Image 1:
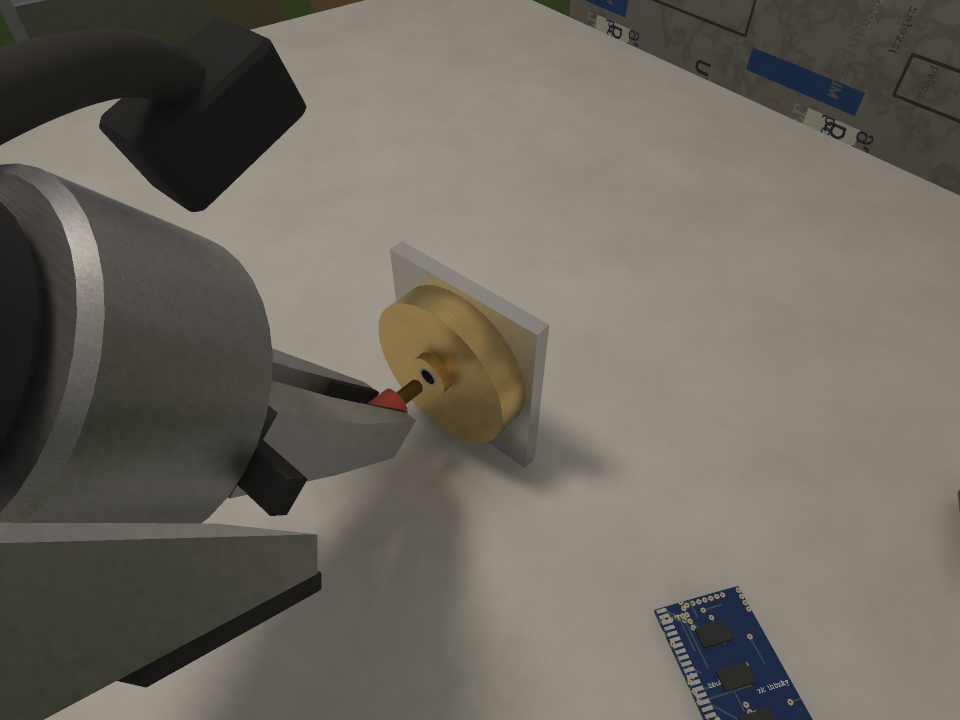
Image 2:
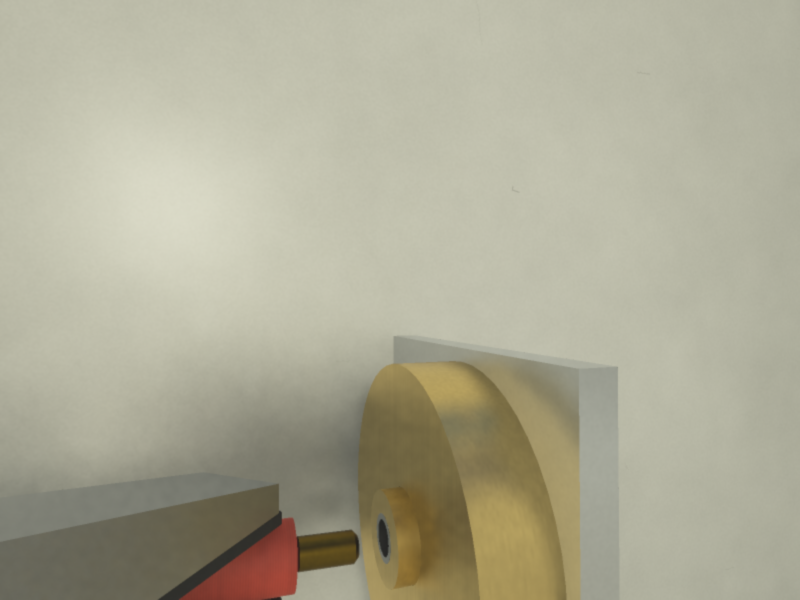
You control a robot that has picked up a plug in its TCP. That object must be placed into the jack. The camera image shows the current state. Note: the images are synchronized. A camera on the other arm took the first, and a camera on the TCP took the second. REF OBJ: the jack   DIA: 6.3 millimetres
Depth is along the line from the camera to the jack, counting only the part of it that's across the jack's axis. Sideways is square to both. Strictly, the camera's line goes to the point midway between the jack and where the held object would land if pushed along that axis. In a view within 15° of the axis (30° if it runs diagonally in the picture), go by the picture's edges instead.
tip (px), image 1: (418,384)
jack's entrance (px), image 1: (427,376)
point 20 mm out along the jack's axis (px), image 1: (388,409)
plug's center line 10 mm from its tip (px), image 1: (398,400)
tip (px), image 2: (356,546)
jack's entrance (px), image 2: (383,537)
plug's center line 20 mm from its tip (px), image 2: (236,562)
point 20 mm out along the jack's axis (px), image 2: (268,556)
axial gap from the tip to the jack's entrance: 5 mm
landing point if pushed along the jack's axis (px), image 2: (384,541)
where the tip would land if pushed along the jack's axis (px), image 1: (428,376)

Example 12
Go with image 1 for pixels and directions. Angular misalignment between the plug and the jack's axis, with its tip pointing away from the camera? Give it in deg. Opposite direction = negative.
-1

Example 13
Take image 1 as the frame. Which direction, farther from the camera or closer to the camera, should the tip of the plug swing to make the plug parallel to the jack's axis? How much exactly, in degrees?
farther, 1 degree

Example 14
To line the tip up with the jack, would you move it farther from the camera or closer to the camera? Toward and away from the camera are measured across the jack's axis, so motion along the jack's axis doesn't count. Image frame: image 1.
farther

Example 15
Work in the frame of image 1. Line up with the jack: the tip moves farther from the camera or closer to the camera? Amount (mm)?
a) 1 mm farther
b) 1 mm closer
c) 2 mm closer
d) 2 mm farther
a

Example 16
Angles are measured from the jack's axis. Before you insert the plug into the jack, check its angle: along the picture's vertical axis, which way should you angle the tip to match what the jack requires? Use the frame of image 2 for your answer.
Up

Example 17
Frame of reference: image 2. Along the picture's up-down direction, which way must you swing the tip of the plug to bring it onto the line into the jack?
Upward
